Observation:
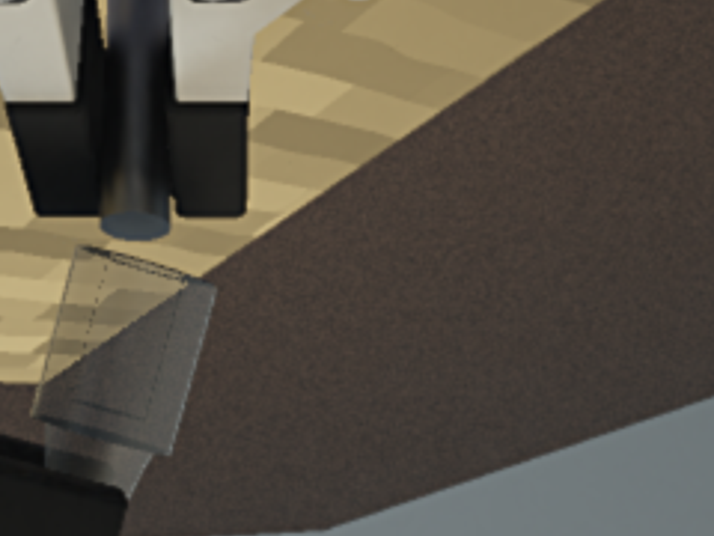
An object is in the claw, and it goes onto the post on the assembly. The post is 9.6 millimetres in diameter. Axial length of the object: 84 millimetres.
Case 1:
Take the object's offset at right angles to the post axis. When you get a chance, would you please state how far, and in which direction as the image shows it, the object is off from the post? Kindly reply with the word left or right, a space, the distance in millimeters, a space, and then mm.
right 1.7 mm

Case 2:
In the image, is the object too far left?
No

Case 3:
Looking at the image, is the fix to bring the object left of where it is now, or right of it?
The fix is to bring it left.

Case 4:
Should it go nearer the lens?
No

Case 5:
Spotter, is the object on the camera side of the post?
Yes

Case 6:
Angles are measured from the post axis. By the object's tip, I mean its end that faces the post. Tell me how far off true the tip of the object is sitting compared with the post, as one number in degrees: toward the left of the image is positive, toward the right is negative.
-14°

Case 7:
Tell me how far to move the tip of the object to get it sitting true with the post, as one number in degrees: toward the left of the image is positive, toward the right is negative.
14°

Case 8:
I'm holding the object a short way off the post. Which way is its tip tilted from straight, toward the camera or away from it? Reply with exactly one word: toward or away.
toward
